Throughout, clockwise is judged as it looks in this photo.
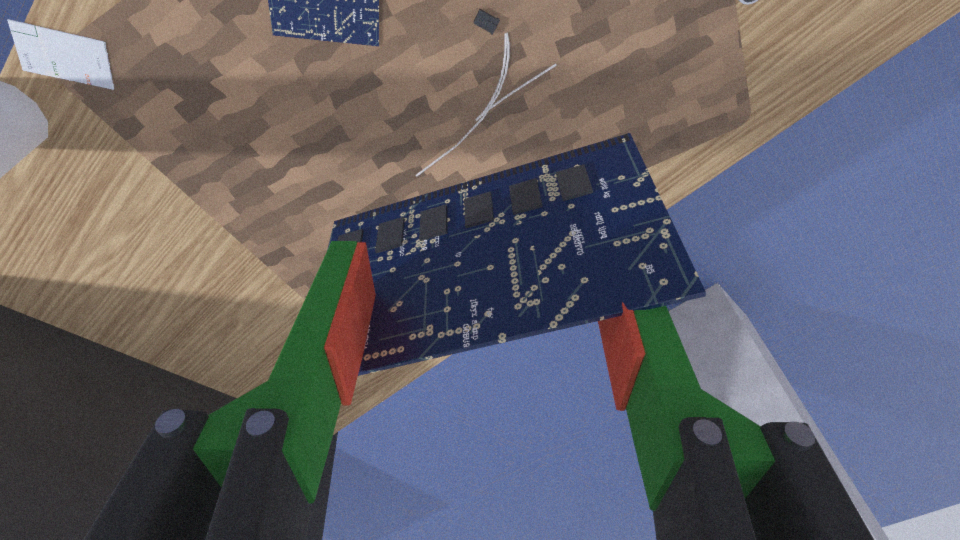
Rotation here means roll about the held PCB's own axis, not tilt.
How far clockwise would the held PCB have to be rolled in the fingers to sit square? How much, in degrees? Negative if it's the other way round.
18.4
